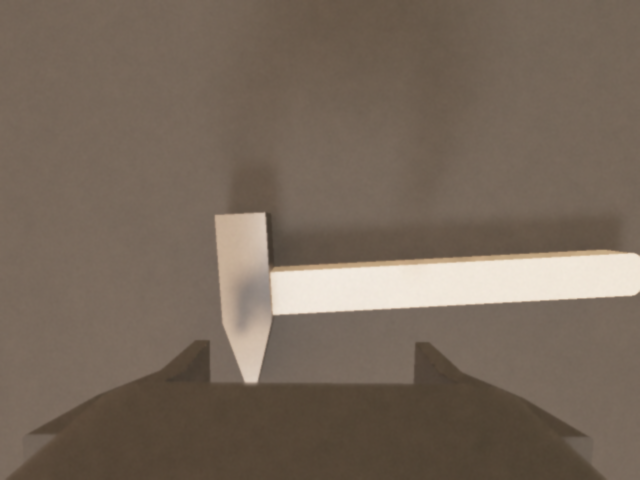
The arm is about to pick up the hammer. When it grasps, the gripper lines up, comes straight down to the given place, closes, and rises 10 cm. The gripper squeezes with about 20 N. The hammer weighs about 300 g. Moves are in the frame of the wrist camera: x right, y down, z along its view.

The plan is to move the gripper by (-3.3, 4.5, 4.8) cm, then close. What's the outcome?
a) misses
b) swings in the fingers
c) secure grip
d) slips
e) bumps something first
a
